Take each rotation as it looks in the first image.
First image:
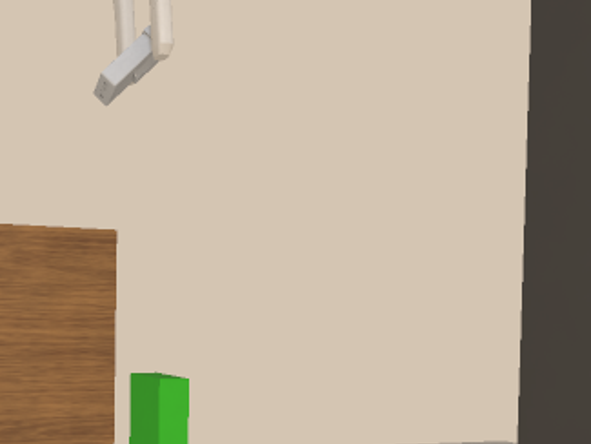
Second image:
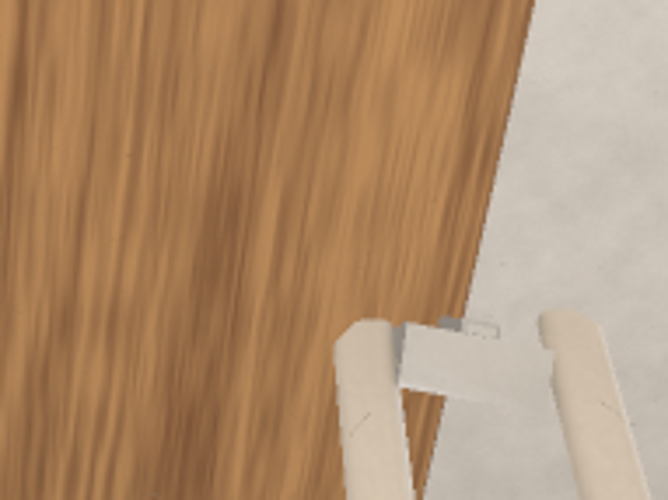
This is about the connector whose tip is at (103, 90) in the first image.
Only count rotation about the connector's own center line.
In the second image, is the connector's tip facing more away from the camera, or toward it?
Away
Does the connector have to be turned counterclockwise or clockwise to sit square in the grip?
Clockwise
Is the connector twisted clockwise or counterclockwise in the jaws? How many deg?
Counterclockwise, 13.2°
